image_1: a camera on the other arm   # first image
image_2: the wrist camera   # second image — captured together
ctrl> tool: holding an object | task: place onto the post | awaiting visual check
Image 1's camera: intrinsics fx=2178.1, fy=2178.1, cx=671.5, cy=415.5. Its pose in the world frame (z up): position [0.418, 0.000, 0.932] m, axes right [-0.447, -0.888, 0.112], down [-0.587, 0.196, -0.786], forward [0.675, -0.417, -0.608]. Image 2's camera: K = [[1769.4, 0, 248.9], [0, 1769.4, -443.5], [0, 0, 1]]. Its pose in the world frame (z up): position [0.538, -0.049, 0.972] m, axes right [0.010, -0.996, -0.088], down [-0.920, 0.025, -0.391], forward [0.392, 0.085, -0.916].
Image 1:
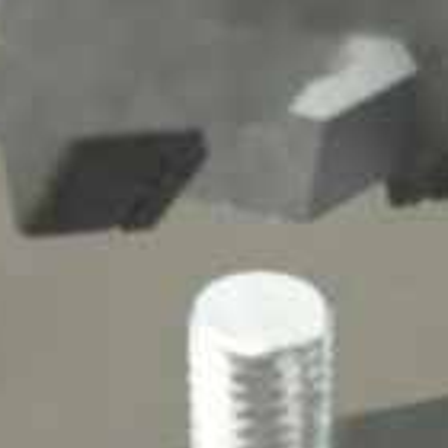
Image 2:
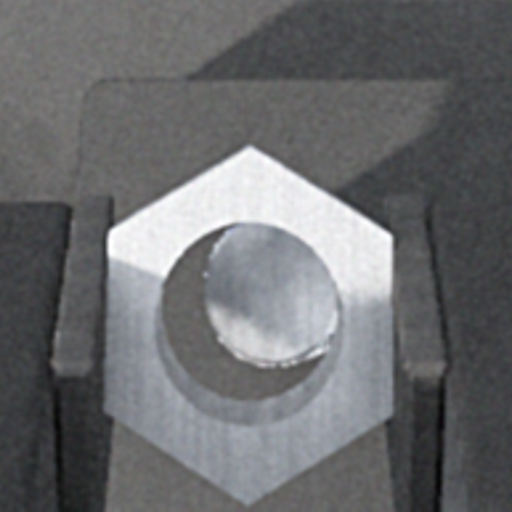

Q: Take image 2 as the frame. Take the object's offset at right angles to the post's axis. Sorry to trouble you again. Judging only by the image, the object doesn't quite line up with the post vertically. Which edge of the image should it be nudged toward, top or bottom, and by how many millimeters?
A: Top, 1.1 mm
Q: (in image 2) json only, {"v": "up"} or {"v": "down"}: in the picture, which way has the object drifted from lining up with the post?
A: {"v": "down"}
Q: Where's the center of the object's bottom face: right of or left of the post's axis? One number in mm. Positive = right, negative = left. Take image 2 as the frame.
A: -0.4
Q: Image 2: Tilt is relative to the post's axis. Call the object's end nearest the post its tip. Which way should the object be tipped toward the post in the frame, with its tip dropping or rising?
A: dropping
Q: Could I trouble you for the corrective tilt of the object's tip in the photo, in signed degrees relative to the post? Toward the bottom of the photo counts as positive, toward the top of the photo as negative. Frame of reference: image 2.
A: +6.2°
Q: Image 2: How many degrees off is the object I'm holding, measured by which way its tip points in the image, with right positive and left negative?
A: -5.0°
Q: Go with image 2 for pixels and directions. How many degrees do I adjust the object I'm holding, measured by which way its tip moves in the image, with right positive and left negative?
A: 5.0°
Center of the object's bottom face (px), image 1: (260, 142)
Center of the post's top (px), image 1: (260, 309)
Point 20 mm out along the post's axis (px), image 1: (259, 58)
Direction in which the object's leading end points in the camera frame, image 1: [-0.24, 0.73, 0.64]
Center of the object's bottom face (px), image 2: (249, 305)
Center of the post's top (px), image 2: (273, 287)
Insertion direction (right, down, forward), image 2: [0.09, 0.39, 0.92]
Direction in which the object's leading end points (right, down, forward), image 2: [0.00, 0.29, 0.96]
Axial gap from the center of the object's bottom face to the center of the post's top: 14.4 mm
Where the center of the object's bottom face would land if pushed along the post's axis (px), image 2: (267, 305)
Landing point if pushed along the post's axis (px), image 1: (261, 318)
